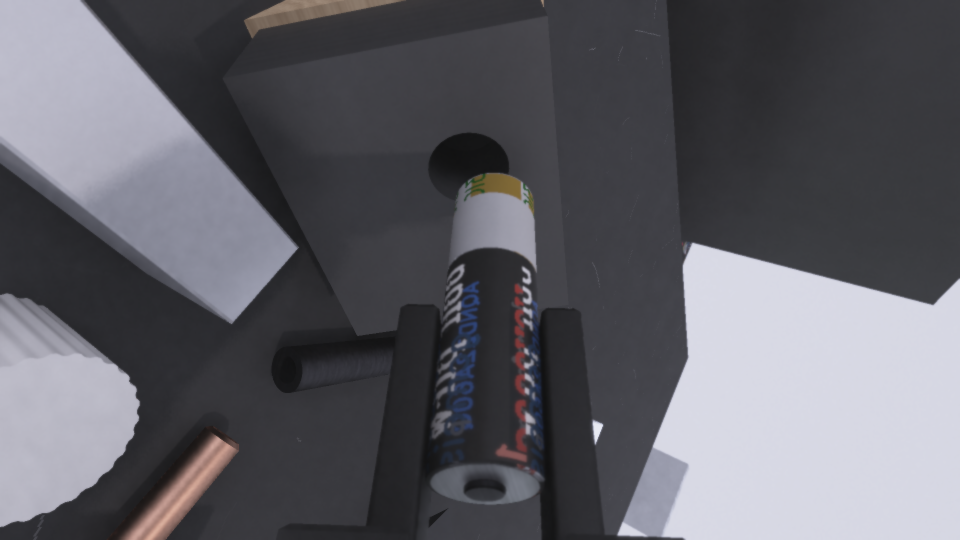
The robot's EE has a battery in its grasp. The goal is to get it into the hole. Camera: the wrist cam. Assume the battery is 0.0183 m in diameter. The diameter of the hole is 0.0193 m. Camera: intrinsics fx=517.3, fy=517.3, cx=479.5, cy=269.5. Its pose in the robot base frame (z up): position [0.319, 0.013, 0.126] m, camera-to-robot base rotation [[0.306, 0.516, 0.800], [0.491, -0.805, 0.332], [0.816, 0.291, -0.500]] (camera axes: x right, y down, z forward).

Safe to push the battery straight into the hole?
Not yet. Swing the battery's back end 5° right and 4° to the near side, pivoting on its tip. Shift the battery 5.3 mm left and 5.2 mm to the near side. Then push it straight in.
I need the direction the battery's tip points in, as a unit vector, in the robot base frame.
[0.16, 0.84, -0.52]
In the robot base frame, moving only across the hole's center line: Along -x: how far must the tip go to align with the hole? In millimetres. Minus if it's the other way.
+6.2
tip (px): x=494, y=203
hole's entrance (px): x=468, y=169
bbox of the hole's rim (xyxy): [428, 132, 509, 202]
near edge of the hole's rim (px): x=464, y=132
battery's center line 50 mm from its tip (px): x=488, y=396
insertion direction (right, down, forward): [-0.05, -0.69, 0.73]
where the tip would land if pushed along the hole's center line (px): x=492, y=185
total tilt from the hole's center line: 7°
